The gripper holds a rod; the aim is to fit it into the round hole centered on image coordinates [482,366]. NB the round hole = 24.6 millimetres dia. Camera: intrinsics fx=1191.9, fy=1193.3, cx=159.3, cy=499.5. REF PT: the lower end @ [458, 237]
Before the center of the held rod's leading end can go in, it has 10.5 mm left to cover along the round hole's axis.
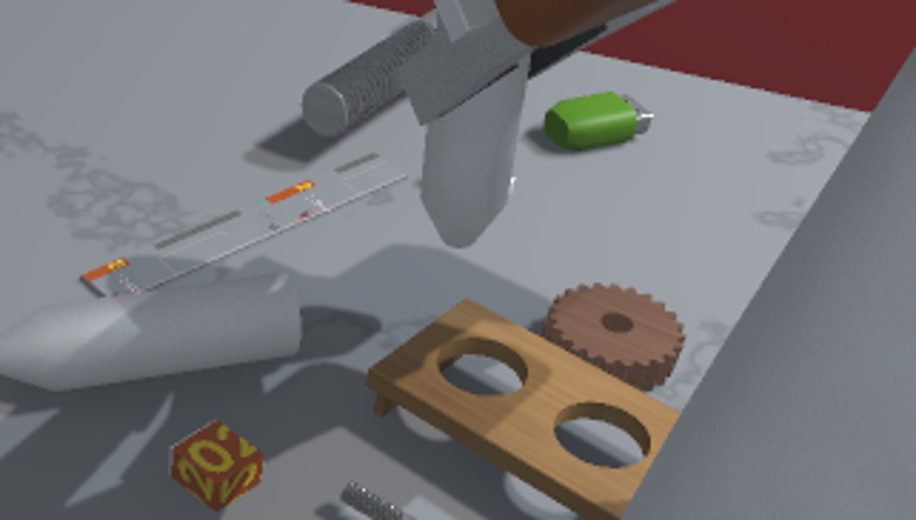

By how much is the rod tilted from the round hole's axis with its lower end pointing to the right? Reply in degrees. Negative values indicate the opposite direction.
4.5
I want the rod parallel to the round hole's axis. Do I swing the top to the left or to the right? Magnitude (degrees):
right, 4.5 degrees
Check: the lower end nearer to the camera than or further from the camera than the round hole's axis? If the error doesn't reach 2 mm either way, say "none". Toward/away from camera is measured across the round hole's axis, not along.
further
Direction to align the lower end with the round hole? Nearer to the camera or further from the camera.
nearer
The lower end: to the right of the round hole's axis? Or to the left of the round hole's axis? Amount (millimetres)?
left, 15 mm
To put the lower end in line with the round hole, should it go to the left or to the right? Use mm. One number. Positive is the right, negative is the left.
15
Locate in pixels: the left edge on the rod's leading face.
[441, 235]
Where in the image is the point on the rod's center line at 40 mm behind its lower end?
[474, 115]
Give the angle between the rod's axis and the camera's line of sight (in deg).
52.7 degrees
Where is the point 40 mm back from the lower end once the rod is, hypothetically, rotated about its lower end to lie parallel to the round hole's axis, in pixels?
[487, 111]
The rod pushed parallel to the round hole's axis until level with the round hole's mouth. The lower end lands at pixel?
[451, 267]
